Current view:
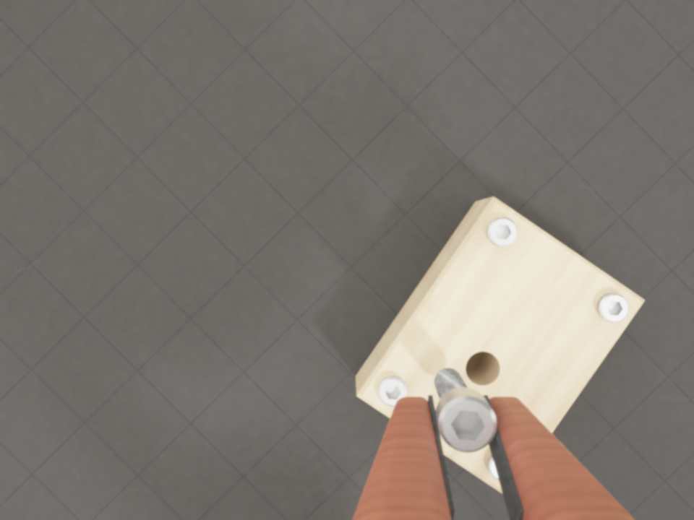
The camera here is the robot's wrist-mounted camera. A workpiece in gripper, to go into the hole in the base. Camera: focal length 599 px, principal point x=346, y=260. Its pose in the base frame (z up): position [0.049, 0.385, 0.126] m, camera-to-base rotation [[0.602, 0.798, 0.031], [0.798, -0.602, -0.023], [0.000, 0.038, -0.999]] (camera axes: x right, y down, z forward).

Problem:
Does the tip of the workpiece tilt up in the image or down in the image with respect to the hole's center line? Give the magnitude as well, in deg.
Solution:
0°
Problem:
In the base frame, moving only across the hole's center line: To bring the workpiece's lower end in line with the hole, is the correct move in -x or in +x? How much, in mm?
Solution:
+x, 4 mm
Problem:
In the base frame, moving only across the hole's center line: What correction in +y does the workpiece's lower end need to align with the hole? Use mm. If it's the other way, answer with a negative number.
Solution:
8
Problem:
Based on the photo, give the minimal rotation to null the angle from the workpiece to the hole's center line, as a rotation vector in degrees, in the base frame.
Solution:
[-3, 2, 0]
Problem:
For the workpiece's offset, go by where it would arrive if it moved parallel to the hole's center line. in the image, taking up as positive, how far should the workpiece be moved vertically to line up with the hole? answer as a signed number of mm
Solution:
+2 mm
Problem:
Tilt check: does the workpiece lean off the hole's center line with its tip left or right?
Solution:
Right
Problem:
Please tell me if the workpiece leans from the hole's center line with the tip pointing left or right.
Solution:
Right
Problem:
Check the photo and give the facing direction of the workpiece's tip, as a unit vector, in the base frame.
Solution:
[0.03, 0.05, -1.00]
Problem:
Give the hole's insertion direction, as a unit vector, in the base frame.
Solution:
[0.00, 0.00, -1.00]
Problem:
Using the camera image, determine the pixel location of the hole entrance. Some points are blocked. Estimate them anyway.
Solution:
x=482, y=368
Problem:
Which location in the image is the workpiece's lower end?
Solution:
x=447, y=381
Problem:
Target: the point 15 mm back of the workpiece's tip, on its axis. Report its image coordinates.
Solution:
x=456, y=401
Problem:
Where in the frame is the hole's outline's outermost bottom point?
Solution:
x=482, y=385
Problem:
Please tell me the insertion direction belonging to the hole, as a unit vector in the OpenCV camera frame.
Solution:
[0.00, -0.04, 1.00]
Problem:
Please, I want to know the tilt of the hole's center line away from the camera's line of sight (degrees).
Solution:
18°
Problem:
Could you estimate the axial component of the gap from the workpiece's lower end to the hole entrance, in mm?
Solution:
4 mm
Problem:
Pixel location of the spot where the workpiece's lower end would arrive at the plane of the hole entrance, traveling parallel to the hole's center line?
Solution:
x=444, y=376
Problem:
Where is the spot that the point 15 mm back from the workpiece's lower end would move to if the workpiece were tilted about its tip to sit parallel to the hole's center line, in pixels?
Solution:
x=461, y=400
